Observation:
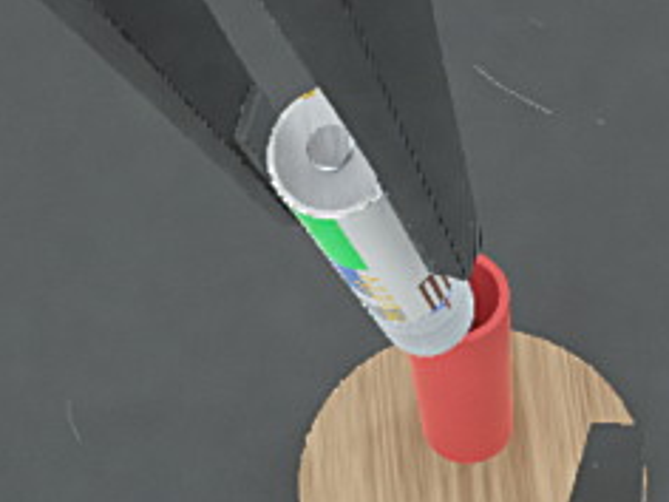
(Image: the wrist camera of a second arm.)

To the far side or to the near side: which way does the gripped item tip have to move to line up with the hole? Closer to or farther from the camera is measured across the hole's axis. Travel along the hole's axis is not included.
far side
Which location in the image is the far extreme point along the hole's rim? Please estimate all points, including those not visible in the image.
[448, 257]
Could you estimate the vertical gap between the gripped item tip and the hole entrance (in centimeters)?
1.55 cm
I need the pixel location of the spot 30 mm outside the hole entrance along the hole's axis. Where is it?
[442, 196]
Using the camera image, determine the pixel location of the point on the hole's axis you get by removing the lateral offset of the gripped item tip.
[448, 247]
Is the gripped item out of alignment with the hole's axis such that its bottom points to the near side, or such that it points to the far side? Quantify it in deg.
far side, 15°
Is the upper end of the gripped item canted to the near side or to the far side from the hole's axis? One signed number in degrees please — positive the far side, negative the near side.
-15
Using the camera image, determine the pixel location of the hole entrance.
[453, 295]
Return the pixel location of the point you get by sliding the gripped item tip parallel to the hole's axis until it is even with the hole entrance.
[434, 354]
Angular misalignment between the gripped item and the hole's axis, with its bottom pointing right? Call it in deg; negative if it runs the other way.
8
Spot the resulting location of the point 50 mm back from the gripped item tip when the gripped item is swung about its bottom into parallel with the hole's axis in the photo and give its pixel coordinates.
[397, 112]
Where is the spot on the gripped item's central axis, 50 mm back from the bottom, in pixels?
[360, 198]
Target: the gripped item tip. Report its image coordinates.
[427, 309]
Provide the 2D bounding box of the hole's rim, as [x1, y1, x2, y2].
[407, 256, 499, 335]
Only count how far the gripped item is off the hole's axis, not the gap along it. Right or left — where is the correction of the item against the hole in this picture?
Right
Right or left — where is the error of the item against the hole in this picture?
Left
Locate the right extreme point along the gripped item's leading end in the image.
[473, 302]
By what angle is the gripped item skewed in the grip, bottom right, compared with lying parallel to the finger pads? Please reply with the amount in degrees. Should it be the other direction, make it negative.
0
